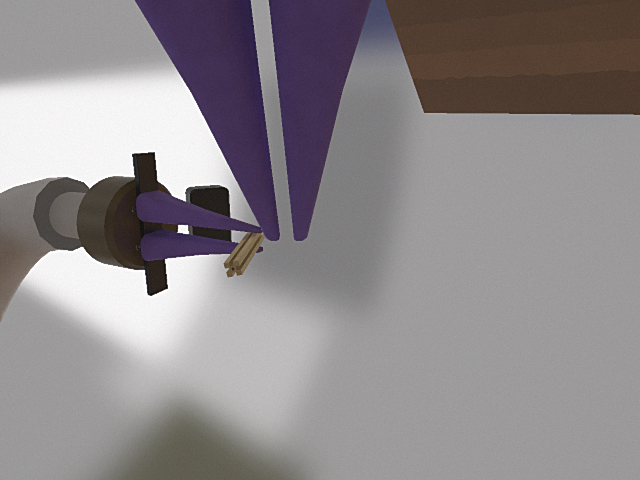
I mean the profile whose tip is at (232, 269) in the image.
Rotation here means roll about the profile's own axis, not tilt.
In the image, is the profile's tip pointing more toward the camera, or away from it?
toward

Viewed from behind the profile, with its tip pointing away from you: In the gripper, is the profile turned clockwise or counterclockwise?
clockwise

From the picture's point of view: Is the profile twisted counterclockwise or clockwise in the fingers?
counterclockwise
